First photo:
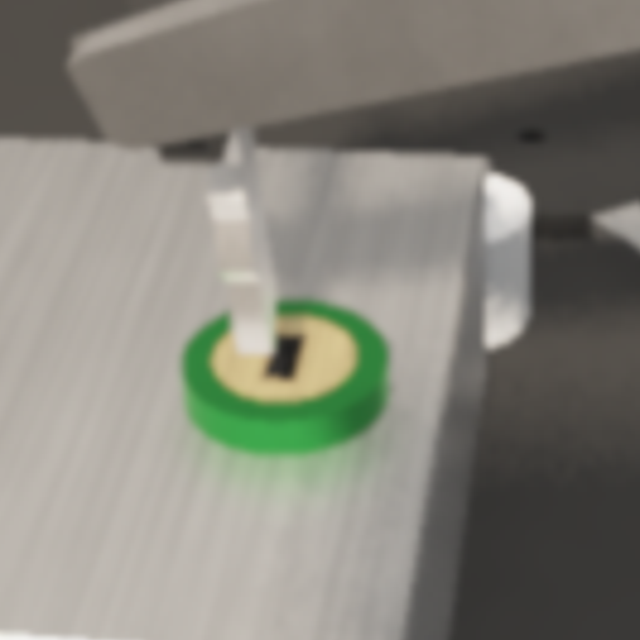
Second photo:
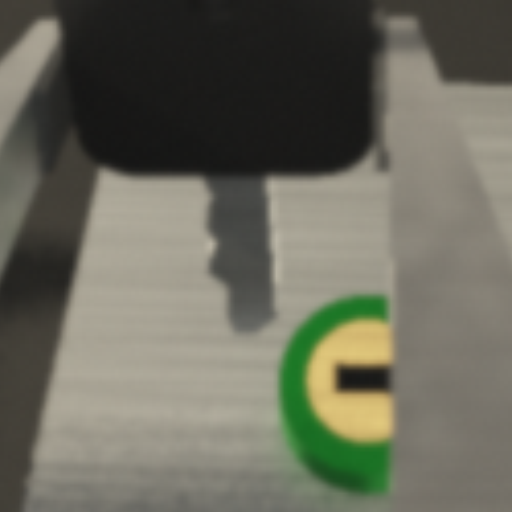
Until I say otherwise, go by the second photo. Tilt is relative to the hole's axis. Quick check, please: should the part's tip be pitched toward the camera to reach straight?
No
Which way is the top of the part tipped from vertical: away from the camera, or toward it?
away
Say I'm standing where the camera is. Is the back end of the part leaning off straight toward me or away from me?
Away
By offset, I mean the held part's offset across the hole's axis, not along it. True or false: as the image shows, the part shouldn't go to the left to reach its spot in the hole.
True
